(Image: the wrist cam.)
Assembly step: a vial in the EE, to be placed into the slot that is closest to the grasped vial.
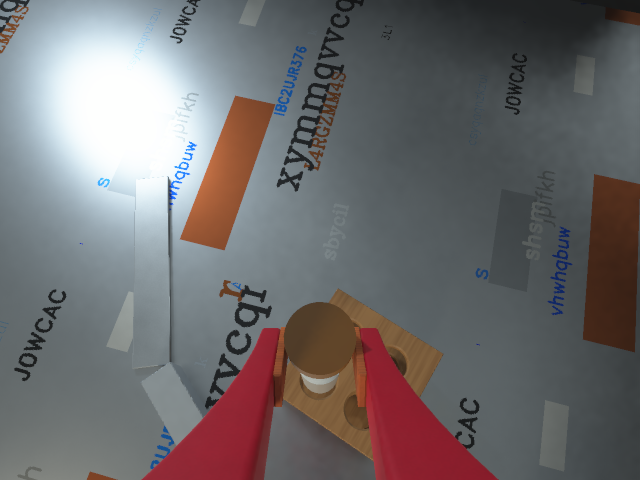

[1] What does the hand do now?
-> It's lined up and straight, so push it straight in.
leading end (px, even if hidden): (319, 375)
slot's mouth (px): (319, 379)
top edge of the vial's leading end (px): (319, 358)
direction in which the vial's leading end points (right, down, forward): [0.00, 0.35, 0.94]
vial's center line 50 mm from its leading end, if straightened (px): (319, 363)
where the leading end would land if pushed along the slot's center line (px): (319, 381)
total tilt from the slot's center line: 0°
